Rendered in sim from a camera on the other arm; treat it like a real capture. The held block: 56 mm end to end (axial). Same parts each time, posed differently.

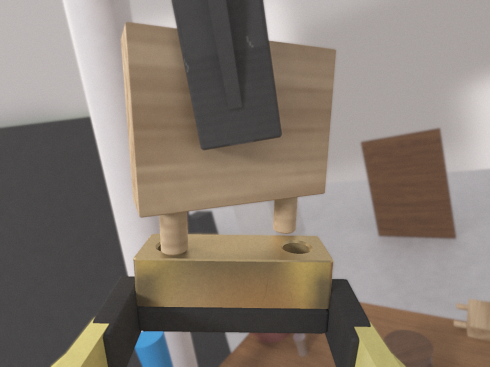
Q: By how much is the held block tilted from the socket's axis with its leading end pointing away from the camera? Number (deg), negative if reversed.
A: 0
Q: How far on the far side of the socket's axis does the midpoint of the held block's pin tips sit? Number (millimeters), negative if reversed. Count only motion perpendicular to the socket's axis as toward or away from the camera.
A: 4.2
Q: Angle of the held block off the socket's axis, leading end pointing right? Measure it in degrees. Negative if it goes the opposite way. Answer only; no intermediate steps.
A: 0
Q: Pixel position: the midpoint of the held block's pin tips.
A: [234, 239]
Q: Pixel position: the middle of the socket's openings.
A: [234, 245]
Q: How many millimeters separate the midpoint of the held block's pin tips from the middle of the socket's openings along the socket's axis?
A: 0.2 mm

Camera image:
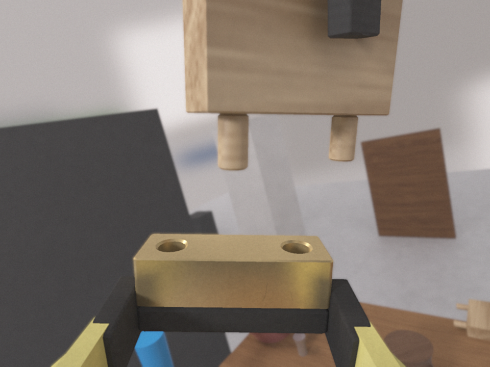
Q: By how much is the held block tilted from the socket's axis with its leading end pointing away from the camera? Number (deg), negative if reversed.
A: 0
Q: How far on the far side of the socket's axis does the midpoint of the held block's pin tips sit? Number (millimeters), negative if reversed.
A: 1.9
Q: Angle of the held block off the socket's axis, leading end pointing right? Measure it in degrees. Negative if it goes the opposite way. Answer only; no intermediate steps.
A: 0
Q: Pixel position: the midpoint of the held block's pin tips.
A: [292, 163]
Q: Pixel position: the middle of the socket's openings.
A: [234, 245]
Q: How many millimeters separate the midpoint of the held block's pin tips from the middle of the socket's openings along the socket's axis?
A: 24.7 mm

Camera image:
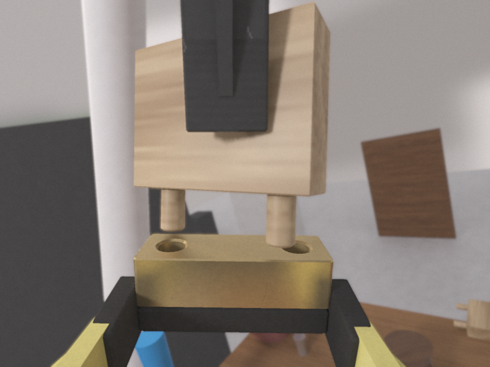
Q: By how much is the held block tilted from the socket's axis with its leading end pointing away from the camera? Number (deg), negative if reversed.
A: -11
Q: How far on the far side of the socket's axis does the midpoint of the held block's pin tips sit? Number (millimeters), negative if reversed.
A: -0.7
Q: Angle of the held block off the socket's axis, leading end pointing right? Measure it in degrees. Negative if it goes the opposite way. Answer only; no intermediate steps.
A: -1
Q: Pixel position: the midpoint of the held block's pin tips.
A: [220, 236]
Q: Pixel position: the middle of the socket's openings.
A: [234, 245]
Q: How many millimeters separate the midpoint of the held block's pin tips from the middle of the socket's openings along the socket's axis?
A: 3.4 mm

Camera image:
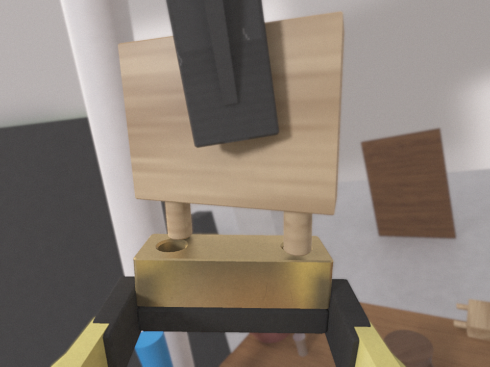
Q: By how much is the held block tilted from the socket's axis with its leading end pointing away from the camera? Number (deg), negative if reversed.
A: 0
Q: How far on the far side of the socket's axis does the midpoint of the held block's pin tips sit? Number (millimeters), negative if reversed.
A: 0.0
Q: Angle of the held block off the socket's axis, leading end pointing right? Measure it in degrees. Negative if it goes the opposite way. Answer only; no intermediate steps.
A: 2
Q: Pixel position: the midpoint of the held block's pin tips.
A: [234, 242]
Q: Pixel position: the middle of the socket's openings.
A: [234, 245]
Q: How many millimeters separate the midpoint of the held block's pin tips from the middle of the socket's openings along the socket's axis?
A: 1.0 mm

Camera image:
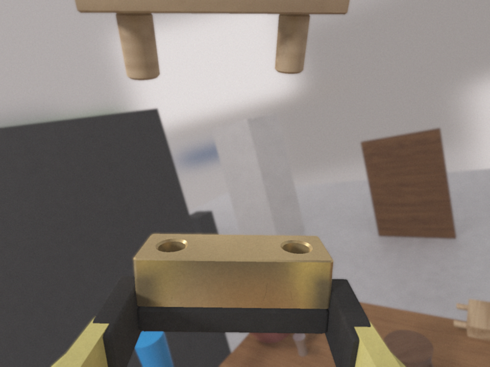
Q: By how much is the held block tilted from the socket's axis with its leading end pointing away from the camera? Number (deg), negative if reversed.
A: 20
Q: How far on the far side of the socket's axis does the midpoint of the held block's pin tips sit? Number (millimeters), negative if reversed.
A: -2.7
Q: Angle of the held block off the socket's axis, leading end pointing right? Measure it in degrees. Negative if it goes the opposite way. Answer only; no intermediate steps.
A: 0
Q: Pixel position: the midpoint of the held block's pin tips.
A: [220, 74]
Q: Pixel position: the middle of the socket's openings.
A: [234, 245]
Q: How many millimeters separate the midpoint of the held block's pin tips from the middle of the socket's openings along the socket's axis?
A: 47.9 mm

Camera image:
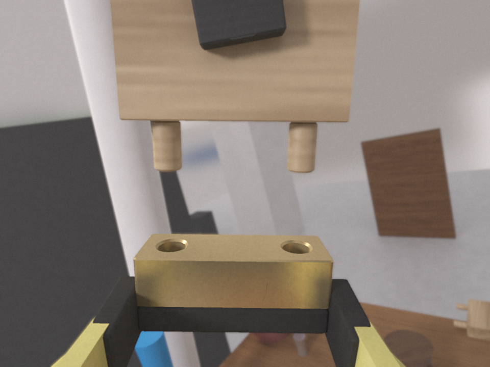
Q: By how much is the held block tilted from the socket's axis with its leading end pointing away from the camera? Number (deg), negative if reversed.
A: 0
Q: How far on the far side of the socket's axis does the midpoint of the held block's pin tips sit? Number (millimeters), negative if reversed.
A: 0.0
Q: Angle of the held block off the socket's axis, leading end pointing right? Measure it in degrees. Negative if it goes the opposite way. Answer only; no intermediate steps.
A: 0
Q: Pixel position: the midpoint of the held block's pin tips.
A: [234, 170]
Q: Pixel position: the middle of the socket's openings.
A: [234, 245]
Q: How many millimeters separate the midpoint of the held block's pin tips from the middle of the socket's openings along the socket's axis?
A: 22.8 mm

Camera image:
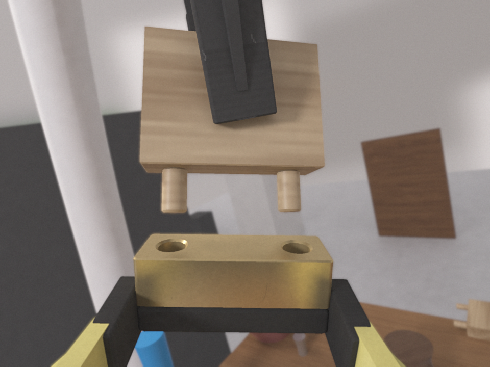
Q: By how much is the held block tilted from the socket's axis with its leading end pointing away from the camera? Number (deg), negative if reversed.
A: -21
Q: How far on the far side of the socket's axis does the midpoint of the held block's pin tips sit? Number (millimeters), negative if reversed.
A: 7.7
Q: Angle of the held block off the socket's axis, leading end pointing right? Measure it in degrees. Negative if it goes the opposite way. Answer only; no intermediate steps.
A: 1
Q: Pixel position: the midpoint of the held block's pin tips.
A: [234, 212]
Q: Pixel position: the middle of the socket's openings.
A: [234, 245]
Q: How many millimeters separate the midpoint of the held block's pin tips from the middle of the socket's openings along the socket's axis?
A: 8.0 mm

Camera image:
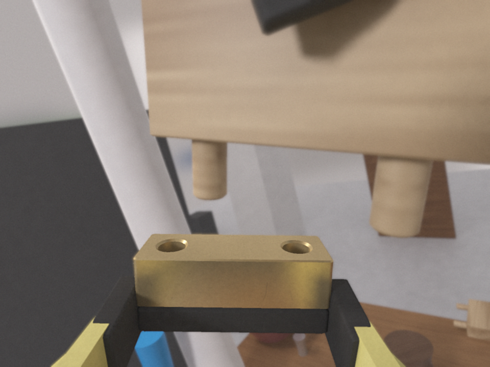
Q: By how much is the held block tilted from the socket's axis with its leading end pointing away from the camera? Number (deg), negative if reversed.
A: 3
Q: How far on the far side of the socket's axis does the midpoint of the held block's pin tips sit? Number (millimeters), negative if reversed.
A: -24.6
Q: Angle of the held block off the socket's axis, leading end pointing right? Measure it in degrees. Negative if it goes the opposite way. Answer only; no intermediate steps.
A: 0
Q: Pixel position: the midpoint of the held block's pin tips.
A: [288, 210]
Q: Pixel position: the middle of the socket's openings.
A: [234, 245]
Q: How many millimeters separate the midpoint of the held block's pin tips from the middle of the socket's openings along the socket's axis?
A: 19.5 mm
